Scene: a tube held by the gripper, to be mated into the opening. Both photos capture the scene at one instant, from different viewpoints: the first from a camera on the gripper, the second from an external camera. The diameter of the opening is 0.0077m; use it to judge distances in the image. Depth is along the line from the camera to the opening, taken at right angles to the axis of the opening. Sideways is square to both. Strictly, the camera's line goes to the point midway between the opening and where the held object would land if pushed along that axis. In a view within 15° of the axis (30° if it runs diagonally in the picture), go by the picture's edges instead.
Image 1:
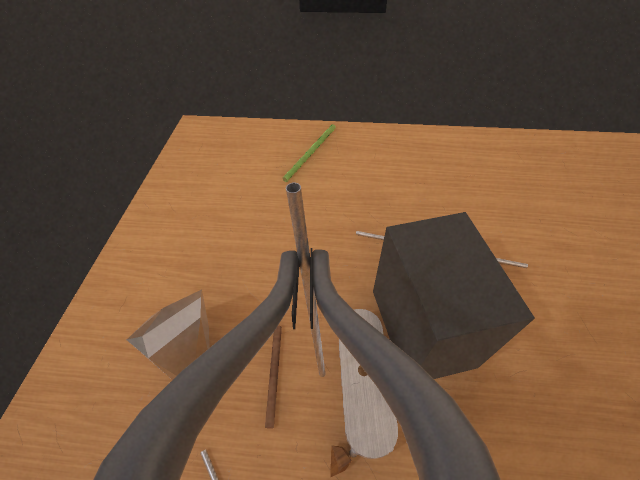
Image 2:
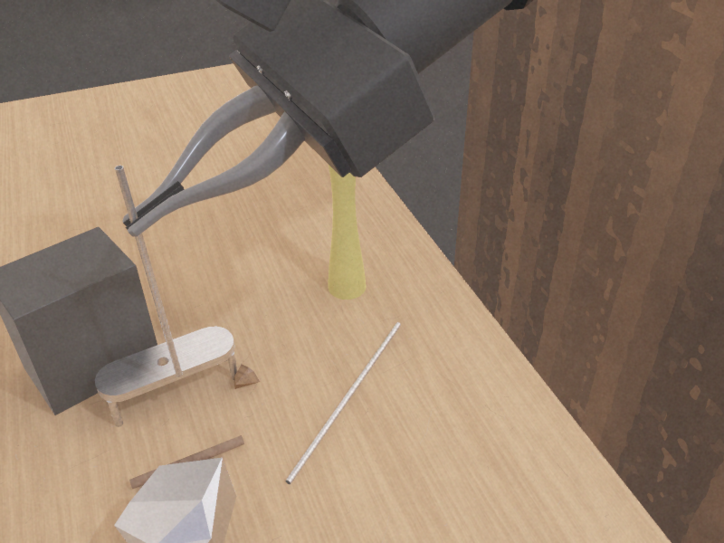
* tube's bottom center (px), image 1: (322, 373)
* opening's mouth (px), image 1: (363, 370)
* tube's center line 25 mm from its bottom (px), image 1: (320, 359)
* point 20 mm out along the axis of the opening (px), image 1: (366, 359)
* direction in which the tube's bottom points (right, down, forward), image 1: [0.05, 0.62, 0.78]
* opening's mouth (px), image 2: (162, 361)
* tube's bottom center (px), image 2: (179, 374)
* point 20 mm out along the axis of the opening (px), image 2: (156, 339)
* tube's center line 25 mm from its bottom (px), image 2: (171, 347)
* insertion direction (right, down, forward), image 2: [0.01, 0.77, 0.64]
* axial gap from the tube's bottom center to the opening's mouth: 10 mm
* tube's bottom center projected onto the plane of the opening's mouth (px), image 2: (182, 386)
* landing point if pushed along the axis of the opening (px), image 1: (322, 378)

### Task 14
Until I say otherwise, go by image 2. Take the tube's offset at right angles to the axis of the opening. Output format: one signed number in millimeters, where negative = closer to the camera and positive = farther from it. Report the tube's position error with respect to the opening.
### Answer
-26

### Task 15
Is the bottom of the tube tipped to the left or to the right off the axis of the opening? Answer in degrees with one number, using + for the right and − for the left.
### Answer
1.3

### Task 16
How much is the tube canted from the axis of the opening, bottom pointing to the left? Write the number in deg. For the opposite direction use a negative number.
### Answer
-1.3

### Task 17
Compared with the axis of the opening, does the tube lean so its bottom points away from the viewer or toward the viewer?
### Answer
away

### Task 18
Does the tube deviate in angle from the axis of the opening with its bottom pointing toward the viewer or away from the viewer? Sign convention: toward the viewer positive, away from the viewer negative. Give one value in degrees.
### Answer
-2.0
